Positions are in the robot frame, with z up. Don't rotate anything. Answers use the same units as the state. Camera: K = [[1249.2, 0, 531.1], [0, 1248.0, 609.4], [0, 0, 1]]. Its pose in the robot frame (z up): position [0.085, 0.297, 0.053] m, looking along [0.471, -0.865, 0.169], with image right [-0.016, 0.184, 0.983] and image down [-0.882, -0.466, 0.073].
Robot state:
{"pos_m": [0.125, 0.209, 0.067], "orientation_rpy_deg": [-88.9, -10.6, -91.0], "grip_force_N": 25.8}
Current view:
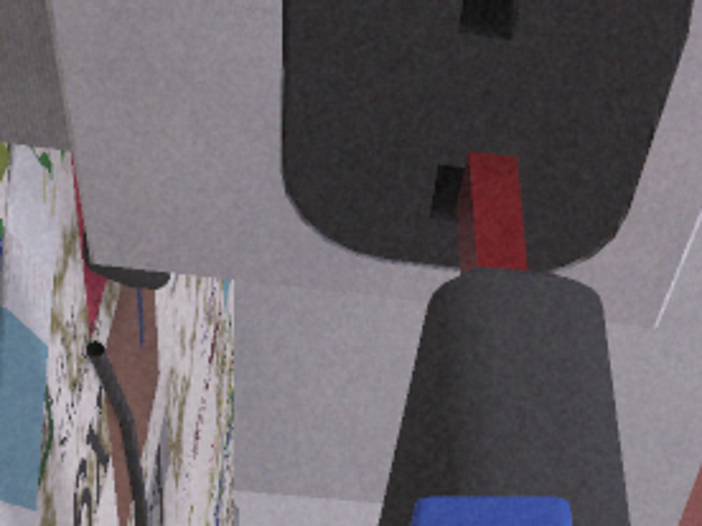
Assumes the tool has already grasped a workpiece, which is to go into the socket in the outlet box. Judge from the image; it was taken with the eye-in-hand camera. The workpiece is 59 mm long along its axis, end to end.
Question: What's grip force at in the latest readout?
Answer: 25.8 N

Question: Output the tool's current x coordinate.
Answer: 0.125

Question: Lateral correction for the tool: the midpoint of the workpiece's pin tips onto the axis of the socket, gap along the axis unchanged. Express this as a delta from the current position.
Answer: [0.000, 0.006, 0.000]

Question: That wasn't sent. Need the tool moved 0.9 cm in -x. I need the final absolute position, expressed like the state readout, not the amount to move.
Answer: [0.116, 0.209, 0.067]
